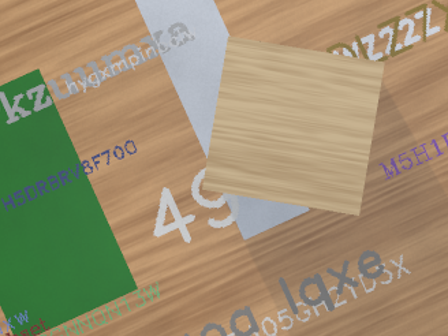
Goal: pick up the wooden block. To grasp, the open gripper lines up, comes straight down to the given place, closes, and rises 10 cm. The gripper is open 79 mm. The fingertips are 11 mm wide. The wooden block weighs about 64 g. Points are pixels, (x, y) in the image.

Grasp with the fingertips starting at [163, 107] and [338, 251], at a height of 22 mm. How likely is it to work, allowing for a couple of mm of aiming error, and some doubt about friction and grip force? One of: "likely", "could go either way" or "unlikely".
unlikely
